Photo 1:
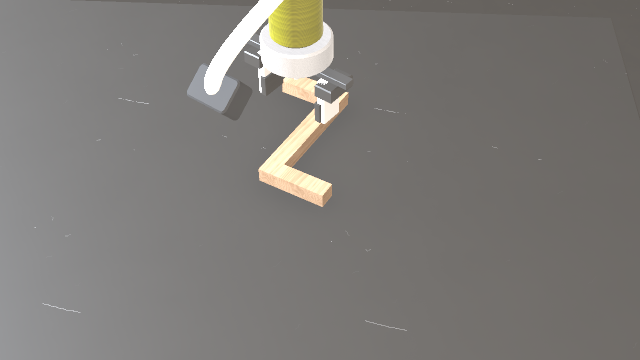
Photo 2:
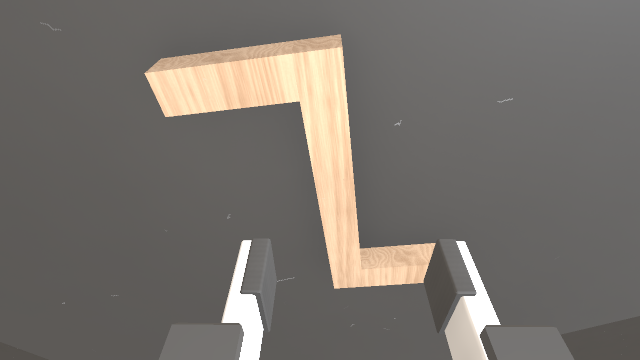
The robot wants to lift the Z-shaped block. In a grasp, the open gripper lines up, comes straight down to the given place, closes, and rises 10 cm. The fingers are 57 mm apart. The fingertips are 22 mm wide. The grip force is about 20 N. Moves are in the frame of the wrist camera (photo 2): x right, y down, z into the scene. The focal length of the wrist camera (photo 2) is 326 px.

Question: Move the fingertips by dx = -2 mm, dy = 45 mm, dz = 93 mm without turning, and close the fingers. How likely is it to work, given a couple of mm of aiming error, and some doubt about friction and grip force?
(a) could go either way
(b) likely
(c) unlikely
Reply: c

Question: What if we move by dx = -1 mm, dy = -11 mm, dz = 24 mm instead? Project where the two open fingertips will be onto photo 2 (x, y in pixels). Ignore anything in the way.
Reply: (278, 222) and (407, 223)

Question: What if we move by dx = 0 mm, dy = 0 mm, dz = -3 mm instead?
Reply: (272, 262) and (432, 263)

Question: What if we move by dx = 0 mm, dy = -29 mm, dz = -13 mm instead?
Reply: (268, 182) and (442, 182)

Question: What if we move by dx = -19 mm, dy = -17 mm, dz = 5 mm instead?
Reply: (226, 213) and (375, 213)
